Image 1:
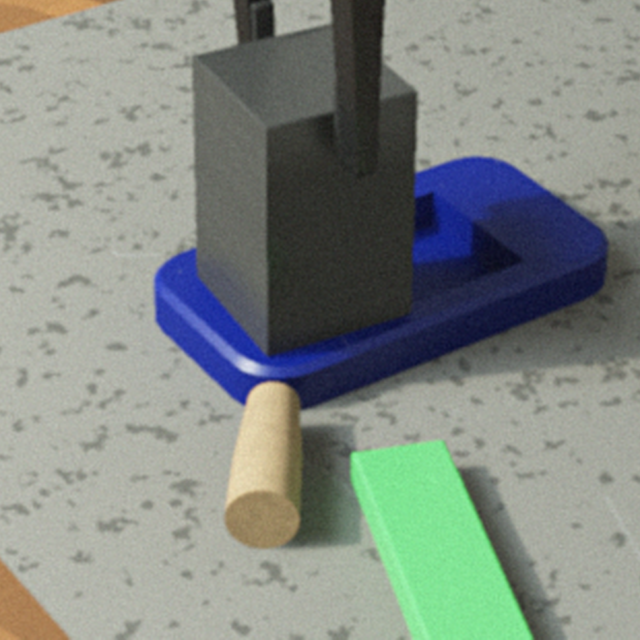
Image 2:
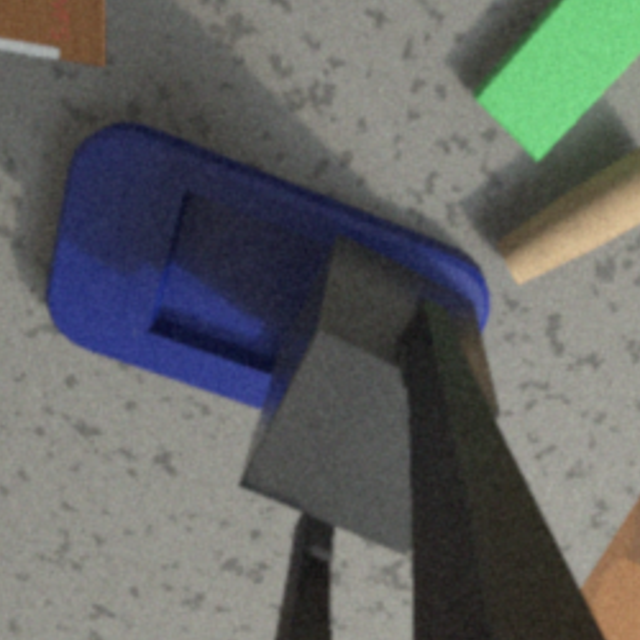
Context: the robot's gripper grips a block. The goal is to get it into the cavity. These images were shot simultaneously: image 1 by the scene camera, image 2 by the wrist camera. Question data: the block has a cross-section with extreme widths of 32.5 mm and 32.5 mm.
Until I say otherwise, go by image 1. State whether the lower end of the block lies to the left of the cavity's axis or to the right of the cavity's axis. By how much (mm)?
left, 23.1 mm

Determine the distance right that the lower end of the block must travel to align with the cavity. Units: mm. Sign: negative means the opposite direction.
23.1

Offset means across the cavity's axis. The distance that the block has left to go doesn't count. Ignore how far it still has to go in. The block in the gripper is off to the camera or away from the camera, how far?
To the camera, 18.9 mm.

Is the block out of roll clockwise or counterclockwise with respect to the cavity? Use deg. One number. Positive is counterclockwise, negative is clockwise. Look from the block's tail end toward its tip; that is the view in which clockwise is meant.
-6

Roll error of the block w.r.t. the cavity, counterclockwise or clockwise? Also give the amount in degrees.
clockwise, 6°

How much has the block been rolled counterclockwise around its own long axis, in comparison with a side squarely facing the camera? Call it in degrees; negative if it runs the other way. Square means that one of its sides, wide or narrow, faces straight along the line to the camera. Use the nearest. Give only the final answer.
27

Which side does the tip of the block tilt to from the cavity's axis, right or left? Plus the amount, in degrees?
0°

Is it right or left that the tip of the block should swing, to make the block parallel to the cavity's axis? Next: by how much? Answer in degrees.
0°
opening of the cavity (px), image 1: (415, 248)
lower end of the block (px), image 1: (303, 296)
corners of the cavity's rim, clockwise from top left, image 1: (305, 235), (433, 191), (525, 261), (395, 310)
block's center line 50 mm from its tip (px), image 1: (303, 82)
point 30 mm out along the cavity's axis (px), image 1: (419, 125)
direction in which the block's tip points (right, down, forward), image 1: [-0.05, 0.86, 0.50]
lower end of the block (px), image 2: (373, 330)
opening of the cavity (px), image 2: (240, 292)
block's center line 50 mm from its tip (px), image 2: (365, 445)
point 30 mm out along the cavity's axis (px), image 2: (213, 348)
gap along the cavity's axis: 0.1 mm
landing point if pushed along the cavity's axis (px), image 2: (373, 329)
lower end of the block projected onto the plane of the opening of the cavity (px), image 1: (303, 296)
